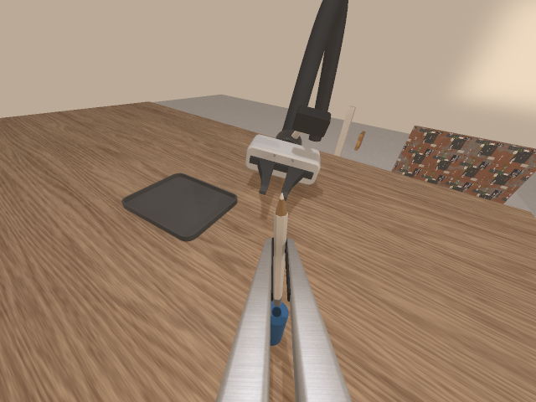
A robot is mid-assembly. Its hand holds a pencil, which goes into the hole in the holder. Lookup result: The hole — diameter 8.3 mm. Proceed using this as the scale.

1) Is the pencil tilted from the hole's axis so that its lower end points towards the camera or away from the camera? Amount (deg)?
1° towards
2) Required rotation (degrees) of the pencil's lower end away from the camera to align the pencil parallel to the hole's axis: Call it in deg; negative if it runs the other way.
+1
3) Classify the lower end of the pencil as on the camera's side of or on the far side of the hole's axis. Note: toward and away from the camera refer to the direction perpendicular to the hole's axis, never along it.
far side
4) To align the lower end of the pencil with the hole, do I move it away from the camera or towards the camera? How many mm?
2 mm towards
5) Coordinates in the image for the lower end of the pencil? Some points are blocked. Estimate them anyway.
(277, 302)
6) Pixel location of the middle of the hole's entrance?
(276, 311)
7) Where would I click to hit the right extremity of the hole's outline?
(281, 313)
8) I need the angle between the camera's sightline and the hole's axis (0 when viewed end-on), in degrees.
25
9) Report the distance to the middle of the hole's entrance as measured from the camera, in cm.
19.4 cm
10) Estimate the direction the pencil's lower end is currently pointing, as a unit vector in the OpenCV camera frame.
[0.00, 0.82, 0.57]
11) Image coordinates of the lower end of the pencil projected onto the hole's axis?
(277, 305)
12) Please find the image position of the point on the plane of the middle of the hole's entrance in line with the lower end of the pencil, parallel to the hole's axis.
(275, 308)
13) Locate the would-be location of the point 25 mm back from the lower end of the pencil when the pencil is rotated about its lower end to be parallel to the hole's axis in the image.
(280, 286)
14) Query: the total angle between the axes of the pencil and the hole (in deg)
5
